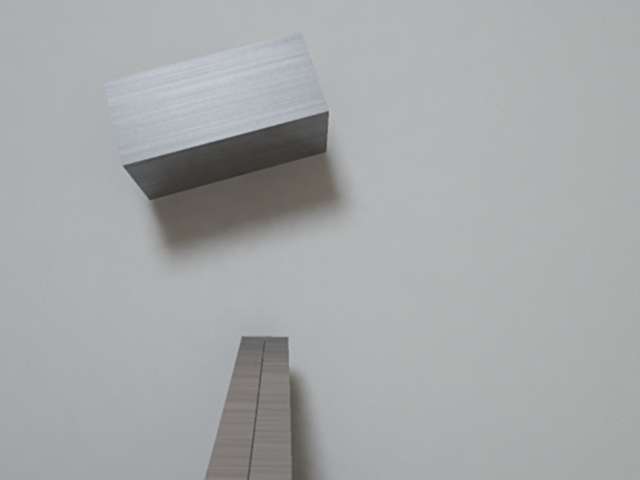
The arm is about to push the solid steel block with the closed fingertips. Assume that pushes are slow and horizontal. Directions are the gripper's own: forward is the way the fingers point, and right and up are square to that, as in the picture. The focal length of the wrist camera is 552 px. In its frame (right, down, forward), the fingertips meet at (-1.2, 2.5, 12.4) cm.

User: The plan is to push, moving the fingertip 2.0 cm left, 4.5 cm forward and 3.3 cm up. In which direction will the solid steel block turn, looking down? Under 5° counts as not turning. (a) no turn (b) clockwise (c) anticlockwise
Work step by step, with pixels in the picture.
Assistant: The push goes from (266, 348) to (195, 124).
In the picture, it goes mostly up.
The center of mass is at (222, 119). Projected to the push's height, it's at (225, 128).
The push's line passes left of the center of mass.
Pushing up, left of the center of mass, turns it clockwise.
Answer: b
